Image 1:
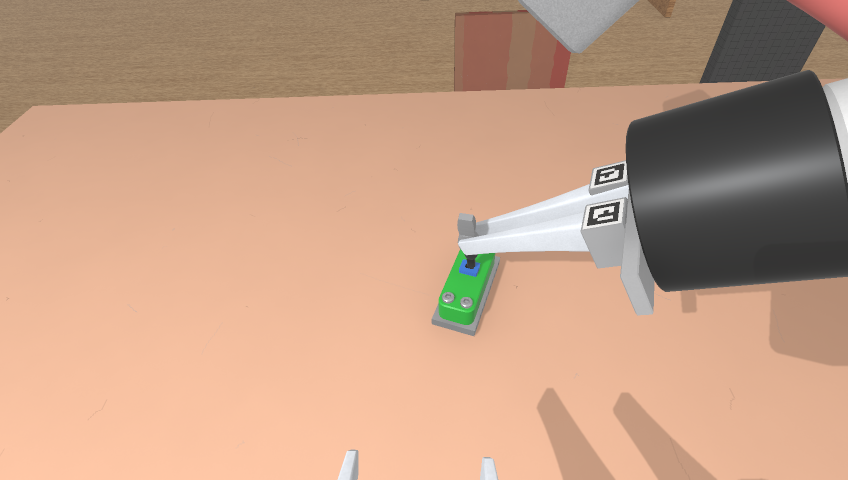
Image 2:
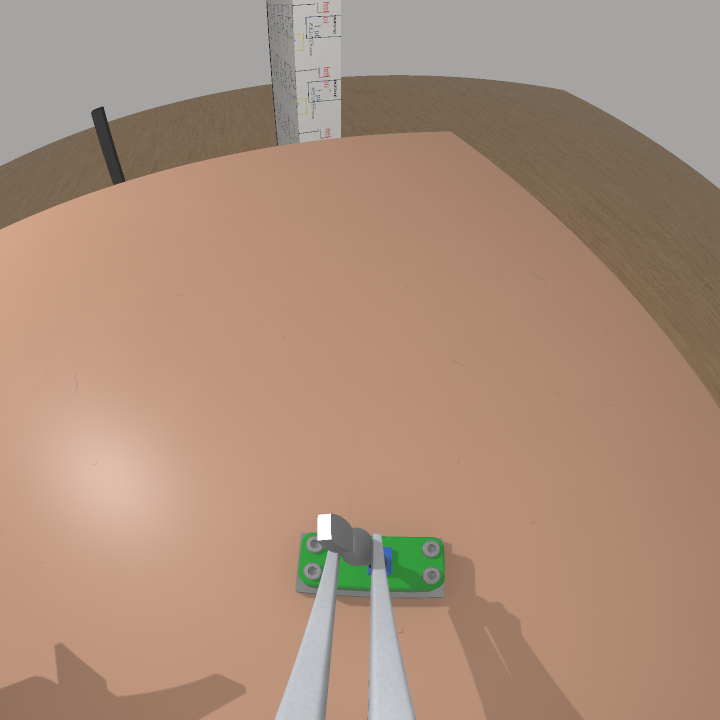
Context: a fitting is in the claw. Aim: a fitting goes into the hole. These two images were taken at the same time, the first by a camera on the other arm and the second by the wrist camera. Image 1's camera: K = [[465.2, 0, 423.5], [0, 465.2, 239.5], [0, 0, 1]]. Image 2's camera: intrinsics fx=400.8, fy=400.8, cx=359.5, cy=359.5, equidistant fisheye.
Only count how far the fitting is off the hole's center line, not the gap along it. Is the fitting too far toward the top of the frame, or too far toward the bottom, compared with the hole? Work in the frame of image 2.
Too far toward the bottom
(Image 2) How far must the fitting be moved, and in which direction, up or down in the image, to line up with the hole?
0.8 mm up
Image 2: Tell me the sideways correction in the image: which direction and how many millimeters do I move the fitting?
Left, 1.0 mm
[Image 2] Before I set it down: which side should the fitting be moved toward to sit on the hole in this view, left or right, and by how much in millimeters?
Left, 1.0 millimeters
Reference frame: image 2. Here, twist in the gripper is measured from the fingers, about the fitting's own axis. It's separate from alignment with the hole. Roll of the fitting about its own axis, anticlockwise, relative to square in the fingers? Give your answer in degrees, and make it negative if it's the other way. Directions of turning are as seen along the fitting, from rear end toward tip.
5
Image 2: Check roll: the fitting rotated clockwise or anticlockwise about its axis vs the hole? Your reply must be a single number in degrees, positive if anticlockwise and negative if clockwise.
5
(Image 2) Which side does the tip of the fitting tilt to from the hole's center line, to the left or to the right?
right
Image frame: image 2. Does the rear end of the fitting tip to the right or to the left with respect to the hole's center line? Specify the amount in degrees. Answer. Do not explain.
left, 19°
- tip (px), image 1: (471, 264)
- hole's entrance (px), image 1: (469, 266)
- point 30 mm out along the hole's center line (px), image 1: (471, 229)
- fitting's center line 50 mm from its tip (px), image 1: (466, 223)
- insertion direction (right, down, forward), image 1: [0.04, 0.71, 0.71]
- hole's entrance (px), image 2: (379, 560)
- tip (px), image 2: (382, 562)
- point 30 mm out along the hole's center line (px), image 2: (386, 544)
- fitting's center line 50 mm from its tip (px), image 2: (333, 532)
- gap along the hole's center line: 0.6 mm
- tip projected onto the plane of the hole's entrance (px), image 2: (382, 562)
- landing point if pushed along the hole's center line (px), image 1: (471, 265)
